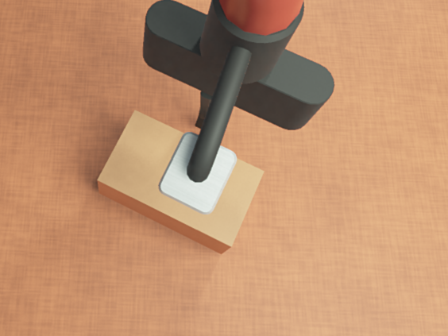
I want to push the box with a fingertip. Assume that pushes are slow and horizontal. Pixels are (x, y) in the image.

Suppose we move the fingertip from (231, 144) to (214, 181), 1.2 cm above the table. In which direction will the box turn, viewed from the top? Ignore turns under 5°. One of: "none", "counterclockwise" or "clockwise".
clockwise

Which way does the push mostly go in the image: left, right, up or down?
down
